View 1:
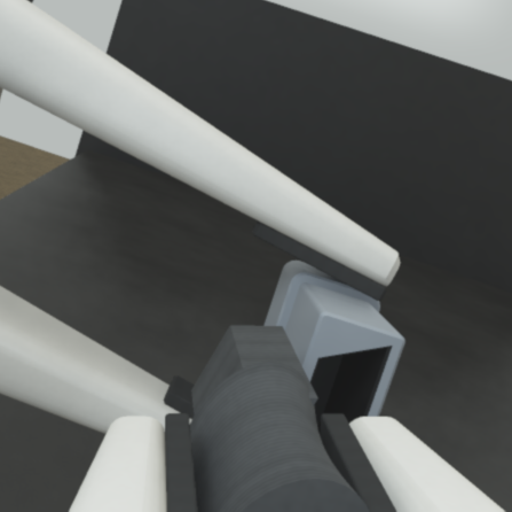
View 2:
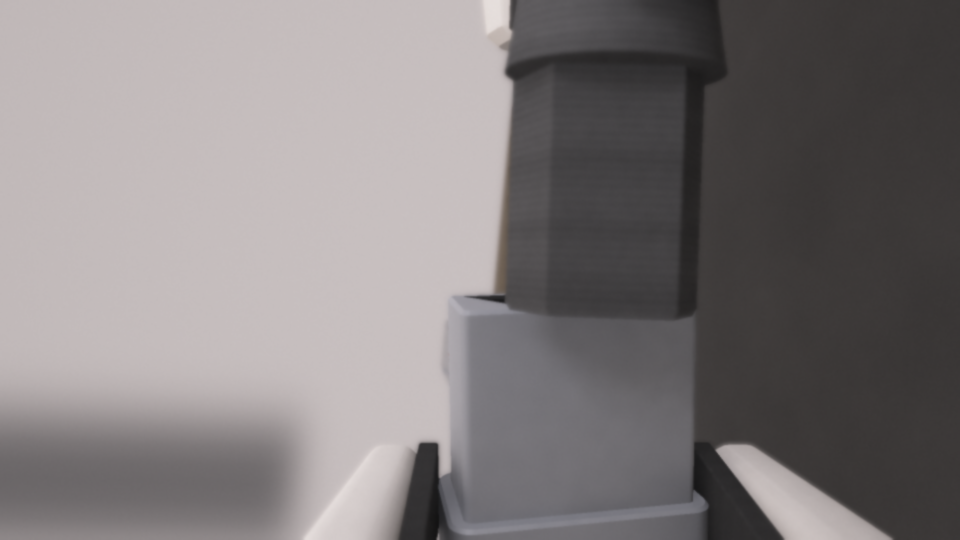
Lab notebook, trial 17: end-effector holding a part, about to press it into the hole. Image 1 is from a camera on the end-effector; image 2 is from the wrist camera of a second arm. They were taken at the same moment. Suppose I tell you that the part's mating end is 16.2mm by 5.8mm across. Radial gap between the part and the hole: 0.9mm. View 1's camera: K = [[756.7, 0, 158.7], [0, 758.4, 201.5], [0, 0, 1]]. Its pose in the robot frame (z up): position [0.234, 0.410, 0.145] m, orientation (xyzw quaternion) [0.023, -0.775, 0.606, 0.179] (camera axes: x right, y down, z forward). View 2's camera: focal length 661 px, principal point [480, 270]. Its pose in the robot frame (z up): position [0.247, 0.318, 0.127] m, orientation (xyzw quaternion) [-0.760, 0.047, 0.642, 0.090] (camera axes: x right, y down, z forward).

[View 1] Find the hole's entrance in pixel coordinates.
[335, 409]
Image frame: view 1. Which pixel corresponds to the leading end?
[230, 366]
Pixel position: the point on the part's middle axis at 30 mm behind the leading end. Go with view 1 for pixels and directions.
[261, 493]
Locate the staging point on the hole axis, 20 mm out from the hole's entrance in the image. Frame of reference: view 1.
[368, 478]
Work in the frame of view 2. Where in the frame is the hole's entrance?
[566, 298]
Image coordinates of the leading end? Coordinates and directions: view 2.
[605, 315]
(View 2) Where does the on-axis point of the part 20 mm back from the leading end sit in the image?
[613, 67]
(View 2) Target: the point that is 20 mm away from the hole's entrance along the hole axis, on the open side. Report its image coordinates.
[566, 100]
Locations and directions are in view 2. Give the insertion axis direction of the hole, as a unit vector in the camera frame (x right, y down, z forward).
[0.01, 0.99, 0.10]
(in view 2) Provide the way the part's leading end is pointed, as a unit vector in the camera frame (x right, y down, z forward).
[-0.03, 1.00, 0.01]
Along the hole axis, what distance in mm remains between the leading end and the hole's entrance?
1 mm
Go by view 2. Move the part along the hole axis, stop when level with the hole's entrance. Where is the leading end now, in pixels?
[605, 323]
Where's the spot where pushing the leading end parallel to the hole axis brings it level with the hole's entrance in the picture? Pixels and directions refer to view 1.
[229, 365]
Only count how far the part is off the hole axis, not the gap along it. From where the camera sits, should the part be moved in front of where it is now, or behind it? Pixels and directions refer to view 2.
behind
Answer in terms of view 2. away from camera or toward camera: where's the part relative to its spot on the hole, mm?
toward camera, 14 mm
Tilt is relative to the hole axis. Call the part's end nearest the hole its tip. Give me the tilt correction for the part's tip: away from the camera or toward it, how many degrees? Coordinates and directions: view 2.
Away from the camera, 5.6°
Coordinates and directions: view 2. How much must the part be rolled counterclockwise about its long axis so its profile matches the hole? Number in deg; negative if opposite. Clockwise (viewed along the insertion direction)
12.0
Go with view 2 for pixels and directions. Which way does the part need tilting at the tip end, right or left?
Right
